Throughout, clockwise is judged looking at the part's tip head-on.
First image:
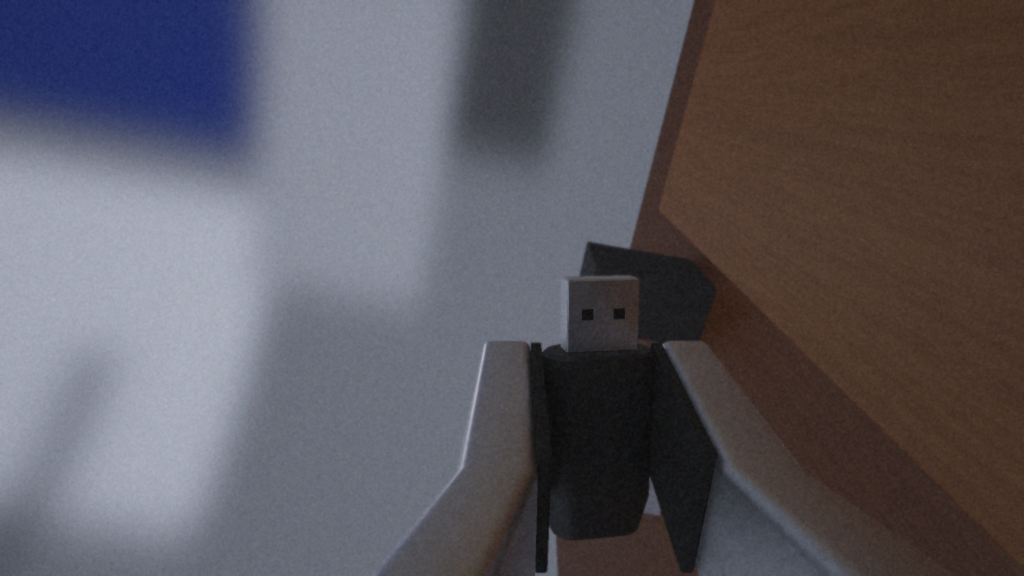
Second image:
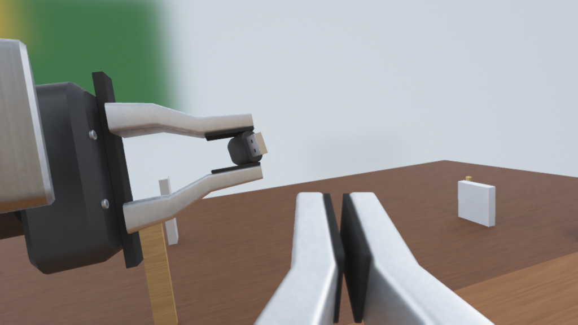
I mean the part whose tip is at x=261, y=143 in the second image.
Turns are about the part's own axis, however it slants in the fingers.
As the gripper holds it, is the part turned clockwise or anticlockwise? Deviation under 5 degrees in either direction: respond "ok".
Anticlockwise
